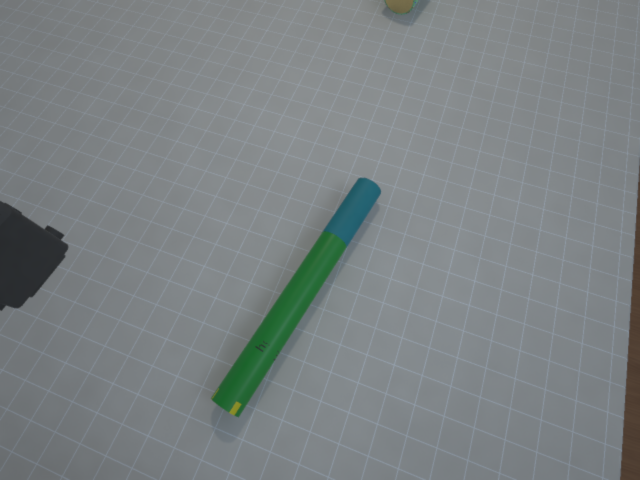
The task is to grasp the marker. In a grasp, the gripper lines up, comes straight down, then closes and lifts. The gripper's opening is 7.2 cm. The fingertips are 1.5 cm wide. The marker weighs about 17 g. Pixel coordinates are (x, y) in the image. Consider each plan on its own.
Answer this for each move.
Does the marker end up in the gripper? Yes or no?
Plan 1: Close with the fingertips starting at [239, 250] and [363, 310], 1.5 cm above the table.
No
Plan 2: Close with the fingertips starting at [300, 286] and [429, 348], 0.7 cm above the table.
No
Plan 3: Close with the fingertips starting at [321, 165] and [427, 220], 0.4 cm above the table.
Yes
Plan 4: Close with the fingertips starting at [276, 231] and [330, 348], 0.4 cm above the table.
No
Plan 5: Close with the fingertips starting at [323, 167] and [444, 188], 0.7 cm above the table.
No
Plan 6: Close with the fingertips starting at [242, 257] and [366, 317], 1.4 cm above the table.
No
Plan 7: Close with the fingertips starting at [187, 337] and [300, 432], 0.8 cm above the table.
Yes
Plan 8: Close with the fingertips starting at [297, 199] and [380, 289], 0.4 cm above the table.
Yes
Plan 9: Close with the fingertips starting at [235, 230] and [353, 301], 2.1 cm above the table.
No
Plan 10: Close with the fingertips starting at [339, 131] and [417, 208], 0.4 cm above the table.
No
